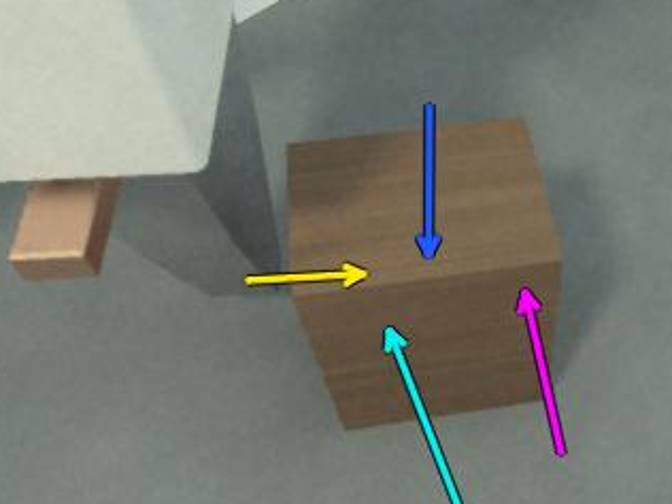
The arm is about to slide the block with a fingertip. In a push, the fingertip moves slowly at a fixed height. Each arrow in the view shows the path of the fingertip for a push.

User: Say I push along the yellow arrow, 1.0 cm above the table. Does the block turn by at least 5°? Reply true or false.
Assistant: true
